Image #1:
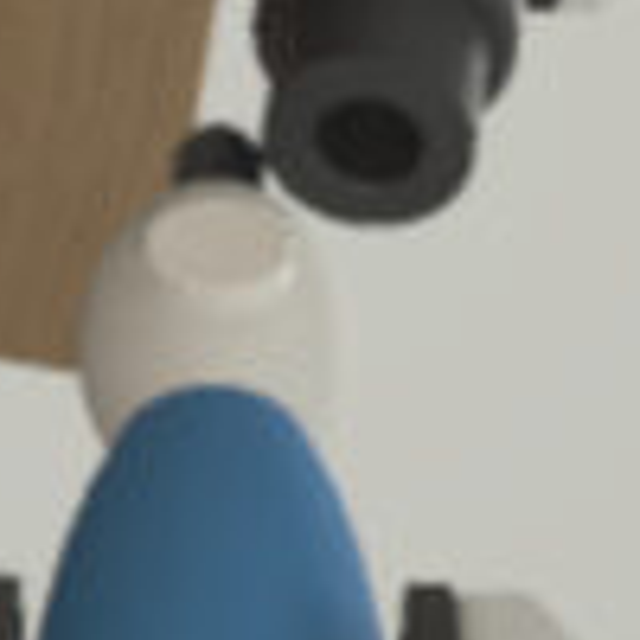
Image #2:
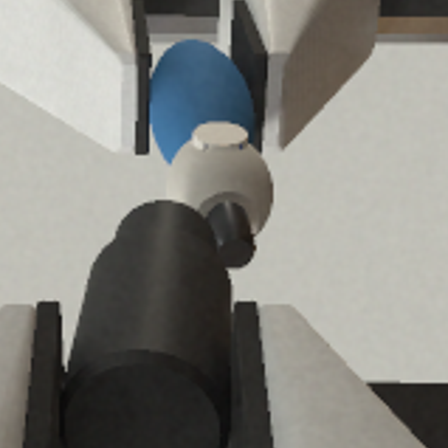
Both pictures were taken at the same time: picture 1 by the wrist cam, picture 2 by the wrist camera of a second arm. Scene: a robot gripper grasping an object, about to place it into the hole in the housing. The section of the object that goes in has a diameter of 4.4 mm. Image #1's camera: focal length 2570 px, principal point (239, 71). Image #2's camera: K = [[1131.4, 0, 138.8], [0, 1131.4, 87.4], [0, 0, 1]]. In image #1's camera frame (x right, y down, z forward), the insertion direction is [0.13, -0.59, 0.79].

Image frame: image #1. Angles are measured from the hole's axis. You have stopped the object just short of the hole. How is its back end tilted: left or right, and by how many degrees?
Right, 7°
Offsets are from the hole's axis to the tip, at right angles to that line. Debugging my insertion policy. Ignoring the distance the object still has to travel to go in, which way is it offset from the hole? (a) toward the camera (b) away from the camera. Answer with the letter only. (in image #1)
b
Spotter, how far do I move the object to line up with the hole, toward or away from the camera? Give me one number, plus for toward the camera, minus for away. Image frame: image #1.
+2 mm
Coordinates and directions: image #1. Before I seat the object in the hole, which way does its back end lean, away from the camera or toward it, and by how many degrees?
Toward the camera, by 3 degrees.
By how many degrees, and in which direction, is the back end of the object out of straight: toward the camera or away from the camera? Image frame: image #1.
3°, toward the camera
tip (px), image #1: (218, 152)
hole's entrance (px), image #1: (367, 144)
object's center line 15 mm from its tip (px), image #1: (214, 370)
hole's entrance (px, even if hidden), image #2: (165, 246)
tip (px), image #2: (234, 254)
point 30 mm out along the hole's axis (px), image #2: (180, 127)
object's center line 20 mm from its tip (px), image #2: (212, 161)
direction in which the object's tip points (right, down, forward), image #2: [0.05, 0.39, -0.92]
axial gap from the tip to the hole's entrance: 1 mm
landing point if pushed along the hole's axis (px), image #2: (234, 257)
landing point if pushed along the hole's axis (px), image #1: (220, 143)
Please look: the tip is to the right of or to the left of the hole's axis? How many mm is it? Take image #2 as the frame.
7 mm right
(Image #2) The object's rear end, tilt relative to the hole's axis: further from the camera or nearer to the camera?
nearer
